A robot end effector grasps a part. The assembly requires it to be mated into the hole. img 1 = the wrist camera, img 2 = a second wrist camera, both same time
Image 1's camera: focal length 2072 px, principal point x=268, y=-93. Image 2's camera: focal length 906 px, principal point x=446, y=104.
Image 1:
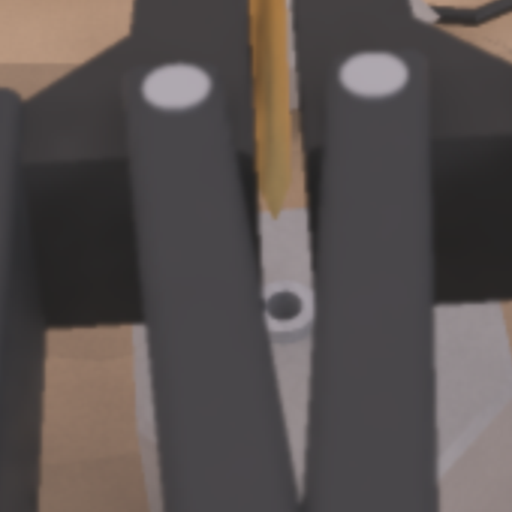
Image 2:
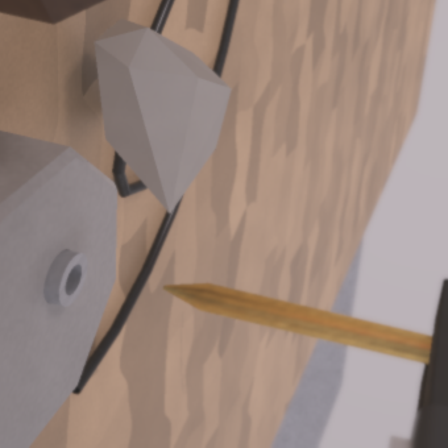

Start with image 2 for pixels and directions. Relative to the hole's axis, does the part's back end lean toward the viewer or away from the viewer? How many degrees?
Away, 4°

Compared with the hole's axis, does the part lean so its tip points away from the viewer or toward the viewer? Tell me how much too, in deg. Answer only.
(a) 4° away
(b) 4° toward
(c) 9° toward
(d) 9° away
b

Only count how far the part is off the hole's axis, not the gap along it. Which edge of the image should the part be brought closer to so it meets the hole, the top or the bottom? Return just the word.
bottom

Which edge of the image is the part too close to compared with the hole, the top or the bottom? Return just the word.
top

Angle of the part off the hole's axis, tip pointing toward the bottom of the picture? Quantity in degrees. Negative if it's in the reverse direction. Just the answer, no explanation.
0

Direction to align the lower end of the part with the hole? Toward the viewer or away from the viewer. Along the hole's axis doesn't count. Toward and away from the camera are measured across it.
Toward

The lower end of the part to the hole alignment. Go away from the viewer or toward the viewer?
Toward
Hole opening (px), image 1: x=284, y=305
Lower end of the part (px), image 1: x=275, y=218
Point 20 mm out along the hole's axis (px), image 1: x=273, y=171
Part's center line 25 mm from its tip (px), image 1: x=268, y=26
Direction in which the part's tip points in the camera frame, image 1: [0.03, 0.80, 0.59]
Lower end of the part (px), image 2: x=163, y=287
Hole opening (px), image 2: x=73, y=279
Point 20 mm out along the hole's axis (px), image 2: x=227, y=317
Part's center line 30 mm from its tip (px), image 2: x=396, y=342
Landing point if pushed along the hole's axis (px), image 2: x=84, y=267
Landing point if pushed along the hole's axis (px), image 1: x=280, y=287

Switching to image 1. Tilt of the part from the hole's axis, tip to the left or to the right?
Left
